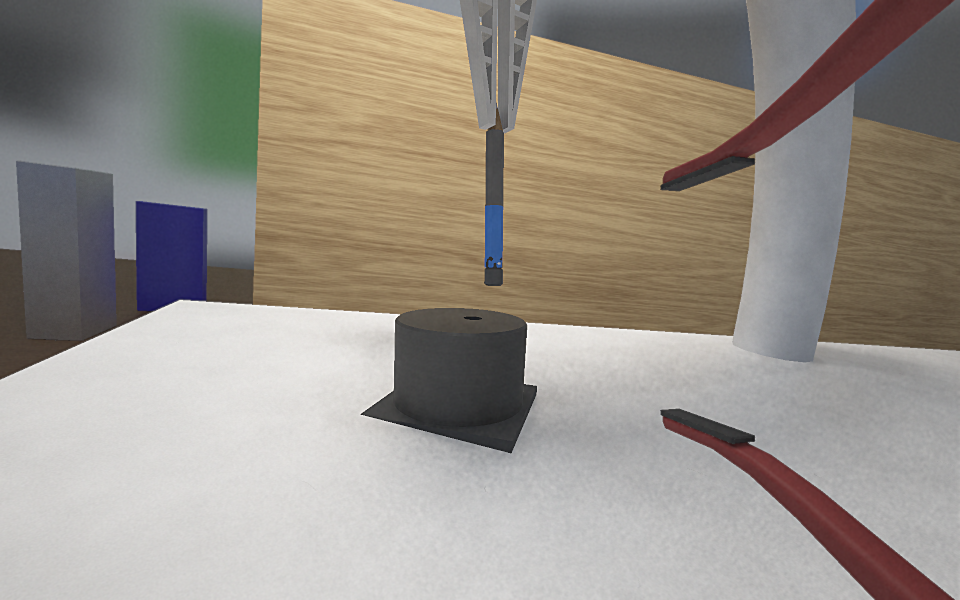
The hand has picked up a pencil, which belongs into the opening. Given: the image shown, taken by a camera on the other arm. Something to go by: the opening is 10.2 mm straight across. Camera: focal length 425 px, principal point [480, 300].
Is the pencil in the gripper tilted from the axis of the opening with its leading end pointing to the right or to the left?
Right
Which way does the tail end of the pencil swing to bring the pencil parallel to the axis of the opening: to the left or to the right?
Right
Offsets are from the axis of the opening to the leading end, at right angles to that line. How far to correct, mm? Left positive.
10.0 mm
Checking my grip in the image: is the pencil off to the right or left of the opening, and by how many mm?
Right, 10.0 mm
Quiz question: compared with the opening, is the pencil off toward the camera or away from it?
Toward it
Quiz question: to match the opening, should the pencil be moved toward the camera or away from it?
Away from it
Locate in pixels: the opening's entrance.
[472, 318]
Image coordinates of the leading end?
[493, 285]
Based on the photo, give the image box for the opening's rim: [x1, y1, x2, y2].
[463, 316, 482, 320]
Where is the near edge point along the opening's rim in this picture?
[472, 319]
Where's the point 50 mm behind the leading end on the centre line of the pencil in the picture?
[494, 187]
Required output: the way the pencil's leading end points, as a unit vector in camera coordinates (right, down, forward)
[-0.01, 1.00, 0.06]
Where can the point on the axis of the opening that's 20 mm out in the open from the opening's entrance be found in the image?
[474, 281]
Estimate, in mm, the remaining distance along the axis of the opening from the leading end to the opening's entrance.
19.3 mm
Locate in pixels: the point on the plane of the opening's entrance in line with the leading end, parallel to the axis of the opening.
[491, 322]
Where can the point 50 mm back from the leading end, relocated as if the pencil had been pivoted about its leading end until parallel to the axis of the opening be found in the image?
[498, 186]
